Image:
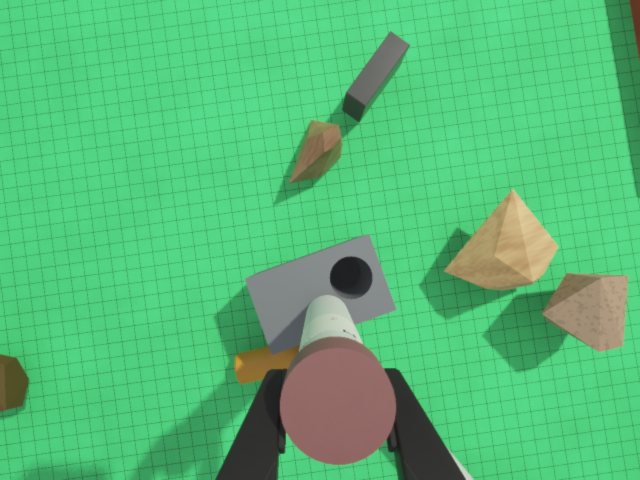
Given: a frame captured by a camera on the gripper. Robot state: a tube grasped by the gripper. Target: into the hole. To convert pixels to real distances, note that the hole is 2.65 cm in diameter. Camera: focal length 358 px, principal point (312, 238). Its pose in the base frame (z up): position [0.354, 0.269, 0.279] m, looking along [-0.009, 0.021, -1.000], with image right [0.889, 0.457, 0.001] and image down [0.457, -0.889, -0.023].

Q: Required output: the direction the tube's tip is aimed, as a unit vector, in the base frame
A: [0.02, 0.01, -1.00]
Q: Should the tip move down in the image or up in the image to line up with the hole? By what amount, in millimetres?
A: Up, 23 mm
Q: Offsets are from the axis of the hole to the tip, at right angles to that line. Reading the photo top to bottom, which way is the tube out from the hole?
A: Toward the bottom
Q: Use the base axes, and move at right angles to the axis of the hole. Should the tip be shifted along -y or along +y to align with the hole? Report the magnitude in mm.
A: +y, 27 mm
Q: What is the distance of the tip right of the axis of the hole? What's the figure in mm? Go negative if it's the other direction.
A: -15
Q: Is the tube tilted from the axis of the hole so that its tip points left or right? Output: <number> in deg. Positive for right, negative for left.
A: +1
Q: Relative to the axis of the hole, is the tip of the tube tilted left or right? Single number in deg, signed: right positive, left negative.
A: +1
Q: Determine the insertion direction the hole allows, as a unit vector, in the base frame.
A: [0.00, 0.00, -1.00]
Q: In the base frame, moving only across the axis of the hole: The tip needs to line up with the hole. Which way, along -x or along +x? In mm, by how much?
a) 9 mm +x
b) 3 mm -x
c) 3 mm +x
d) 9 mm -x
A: c
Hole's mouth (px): (351, 277)
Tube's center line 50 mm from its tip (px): (329, 336)
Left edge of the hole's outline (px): (329, 277)
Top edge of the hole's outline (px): (351, 256)
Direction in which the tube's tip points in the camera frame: [0.02, 0.02, 1.00]
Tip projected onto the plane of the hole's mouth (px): (327, 315)
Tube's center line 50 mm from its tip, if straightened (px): (331, 336)
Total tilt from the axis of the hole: 1°
